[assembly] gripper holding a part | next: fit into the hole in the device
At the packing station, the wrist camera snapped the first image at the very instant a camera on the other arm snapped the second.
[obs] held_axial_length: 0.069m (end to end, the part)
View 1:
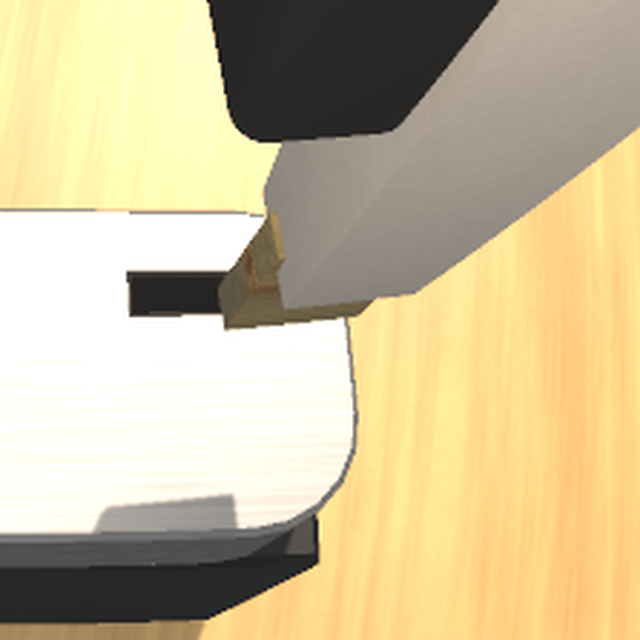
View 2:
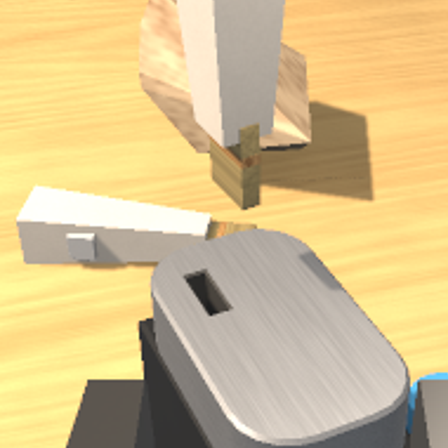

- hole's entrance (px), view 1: (194, 292)
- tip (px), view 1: (287, 304)
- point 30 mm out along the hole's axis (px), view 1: (279, 161)
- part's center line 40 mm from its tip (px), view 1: (469, 75)
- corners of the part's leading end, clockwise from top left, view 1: (219, 291), (346, 279), (354, 317), (225, 331)
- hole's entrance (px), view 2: (207, 292)
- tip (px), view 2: (235, 192)
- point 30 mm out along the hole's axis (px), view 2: (199, 156)
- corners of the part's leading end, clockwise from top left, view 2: (212, 180), (229, 174), (259, 205), (242, 210)
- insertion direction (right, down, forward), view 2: [0.00, 0.79, 0.62]
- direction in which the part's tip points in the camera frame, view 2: [0.00, 0.79, 0.62]
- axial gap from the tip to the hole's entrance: 18.3 mm
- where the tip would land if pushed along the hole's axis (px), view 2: (238, 271)
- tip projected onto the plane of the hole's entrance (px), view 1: (232, 368)
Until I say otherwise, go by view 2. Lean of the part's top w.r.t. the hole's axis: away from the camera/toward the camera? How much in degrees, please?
0°
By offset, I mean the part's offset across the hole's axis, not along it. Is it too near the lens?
No
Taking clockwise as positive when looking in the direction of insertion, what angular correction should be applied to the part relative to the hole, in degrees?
5°
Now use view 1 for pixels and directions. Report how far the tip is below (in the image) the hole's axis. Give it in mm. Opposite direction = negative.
8.0
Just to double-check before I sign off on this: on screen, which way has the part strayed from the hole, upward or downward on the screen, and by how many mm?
Downward, 8.0 mm
